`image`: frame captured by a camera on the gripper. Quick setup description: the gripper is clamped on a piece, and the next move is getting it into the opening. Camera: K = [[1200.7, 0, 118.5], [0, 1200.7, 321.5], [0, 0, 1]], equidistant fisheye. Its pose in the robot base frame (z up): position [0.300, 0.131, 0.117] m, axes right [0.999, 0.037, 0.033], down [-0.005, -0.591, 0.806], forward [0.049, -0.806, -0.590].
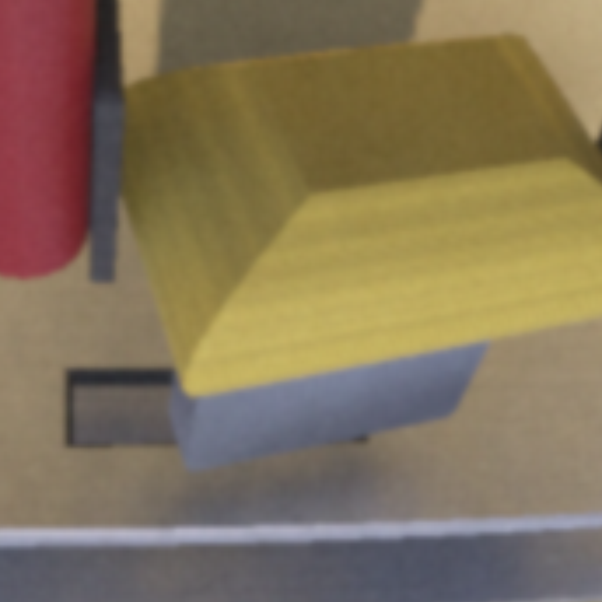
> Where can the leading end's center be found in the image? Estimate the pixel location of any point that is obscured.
x=313, y=419

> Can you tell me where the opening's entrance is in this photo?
x=216, y=405

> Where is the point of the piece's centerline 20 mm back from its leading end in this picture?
x=349, y=307

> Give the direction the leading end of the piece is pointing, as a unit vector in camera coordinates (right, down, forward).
[-0.04, 0.59, 0.81]

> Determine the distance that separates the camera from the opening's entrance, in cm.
13.8 cm

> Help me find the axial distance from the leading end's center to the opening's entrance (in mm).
8.0

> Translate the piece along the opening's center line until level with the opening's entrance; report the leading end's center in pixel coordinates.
x=301, y=456

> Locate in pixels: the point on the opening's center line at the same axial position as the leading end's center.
x=223, y=366

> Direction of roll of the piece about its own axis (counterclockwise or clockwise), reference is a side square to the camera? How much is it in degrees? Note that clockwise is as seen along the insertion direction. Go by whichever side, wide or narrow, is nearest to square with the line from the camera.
34° counterclockwise

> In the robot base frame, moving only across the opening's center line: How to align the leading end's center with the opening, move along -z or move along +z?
-z

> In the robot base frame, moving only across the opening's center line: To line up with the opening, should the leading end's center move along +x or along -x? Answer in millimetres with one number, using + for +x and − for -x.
-9.2

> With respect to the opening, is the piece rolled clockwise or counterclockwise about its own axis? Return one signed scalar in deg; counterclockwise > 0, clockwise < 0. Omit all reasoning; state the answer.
12

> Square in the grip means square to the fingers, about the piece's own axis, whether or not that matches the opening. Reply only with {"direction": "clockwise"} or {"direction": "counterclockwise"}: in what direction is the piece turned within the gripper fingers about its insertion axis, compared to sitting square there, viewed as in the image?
{"direction": "counterclockwise"}

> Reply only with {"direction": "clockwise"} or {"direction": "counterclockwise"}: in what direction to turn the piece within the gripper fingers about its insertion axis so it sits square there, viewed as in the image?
{"direction": "clockwise"}

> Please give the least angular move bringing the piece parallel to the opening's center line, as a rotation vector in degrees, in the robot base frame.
[0, 0, 0]

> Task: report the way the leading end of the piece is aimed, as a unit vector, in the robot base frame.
[0.00, -1.00, 0.00]

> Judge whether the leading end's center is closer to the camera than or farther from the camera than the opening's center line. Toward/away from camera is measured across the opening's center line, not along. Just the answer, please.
Closer

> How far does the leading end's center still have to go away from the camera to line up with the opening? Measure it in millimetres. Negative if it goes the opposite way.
3.9
